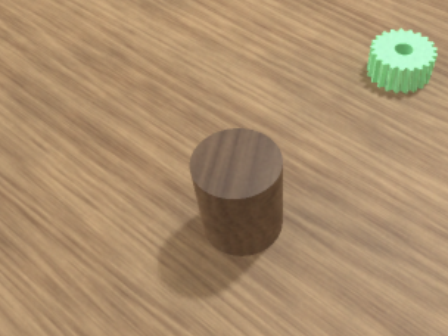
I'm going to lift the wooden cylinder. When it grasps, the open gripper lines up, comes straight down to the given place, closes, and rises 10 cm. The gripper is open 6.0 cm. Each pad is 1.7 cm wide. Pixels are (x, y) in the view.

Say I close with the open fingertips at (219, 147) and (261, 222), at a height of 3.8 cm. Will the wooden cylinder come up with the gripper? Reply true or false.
true
